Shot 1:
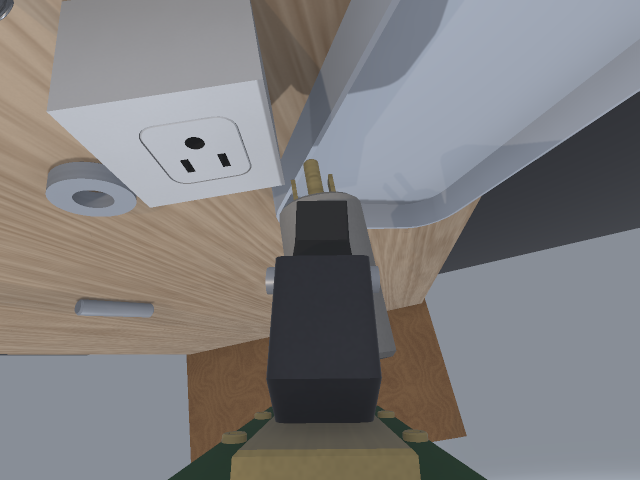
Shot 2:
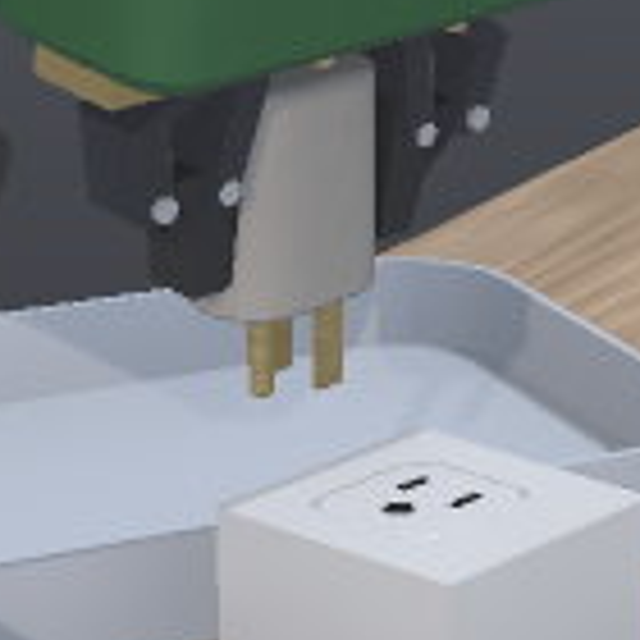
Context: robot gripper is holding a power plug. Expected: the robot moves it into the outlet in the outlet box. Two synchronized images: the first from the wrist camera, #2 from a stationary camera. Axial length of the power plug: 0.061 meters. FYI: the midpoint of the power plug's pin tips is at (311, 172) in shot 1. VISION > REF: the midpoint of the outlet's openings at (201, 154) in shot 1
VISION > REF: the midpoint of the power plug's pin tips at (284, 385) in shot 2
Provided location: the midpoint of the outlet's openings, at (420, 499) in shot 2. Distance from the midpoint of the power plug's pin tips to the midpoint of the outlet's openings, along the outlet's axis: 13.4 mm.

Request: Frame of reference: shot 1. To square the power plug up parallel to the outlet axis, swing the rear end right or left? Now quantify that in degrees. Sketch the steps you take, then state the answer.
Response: Tip at (311, 172)
10 mm back along its center line: (315, 199)
If it were straight, that would be at (316, 199)
The difference has a component of 0.7 px left
At about 3.07 px/mm, that's 0.7 / 3.07 = 0.2 mm
Its rear end leans asin(0.2 / 10) = 1° that way, so its tip points right
Answer: Right, 1 degree
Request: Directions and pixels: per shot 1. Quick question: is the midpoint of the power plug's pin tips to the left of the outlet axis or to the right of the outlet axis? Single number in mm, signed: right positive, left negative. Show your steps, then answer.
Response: Tip at (311, 172), outlet at (201, 154)
Gap along the axis ≈ 13.4 mm
Pushed straight in, it lands at (304, 140)
Its miss has a component of 104.1 px right
Scale that way ≈ 2.97 px/mm
Offset = 104.1 / 2.97 = 35.1 mm
Answer: 35.1
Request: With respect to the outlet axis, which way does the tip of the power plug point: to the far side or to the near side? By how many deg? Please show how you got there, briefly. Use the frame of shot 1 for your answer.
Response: If it were straight, the power plug would be seen about 58° from end-on
It's seen about 57° from end-on
Its rear end leans 58 - 57 = 1° to the near side, so its tip points to the far side
Answer: Far side, 1 degree
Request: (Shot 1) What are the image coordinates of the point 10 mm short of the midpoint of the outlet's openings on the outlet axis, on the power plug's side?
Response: (203, 179)
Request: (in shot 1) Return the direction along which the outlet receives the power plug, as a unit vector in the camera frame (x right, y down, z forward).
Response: [-0.19, -0.92, 0.36]
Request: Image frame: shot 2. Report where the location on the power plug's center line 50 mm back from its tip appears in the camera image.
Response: (279, 125)
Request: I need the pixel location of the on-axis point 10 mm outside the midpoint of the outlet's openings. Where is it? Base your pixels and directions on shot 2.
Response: (420, 447)
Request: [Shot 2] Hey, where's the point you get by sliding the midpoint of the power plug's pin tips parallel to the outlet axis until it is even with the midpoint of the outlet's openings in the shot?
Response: (285, 453)
